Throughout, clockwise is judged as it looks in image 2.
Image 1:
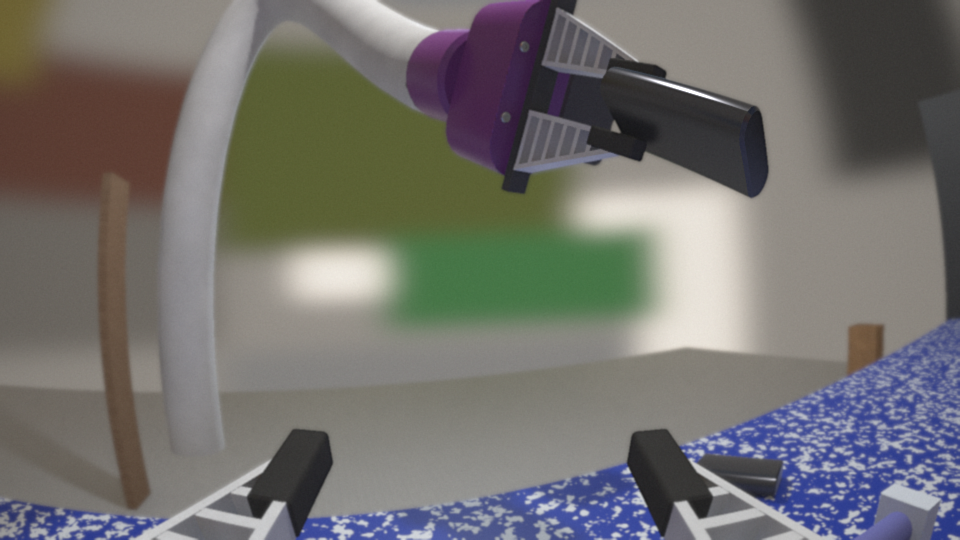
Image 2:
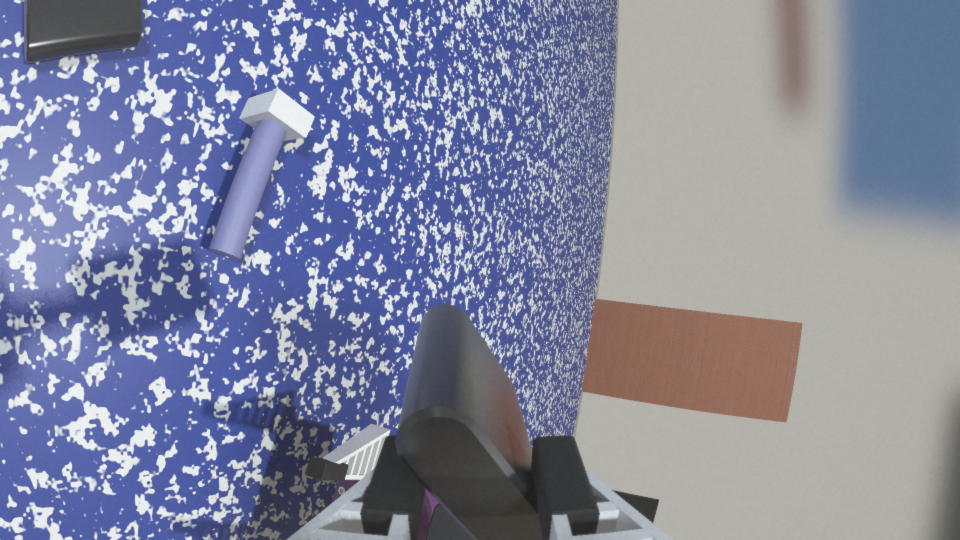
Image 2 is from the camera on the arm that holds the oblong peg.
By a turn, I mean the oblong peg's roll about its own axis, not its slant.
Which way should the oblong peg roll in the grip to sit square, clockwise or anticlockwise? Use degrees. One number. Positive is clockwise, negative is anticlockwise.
+32
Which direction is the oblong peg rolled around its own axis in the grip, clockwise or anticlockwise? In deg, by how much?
32° anticlockwise
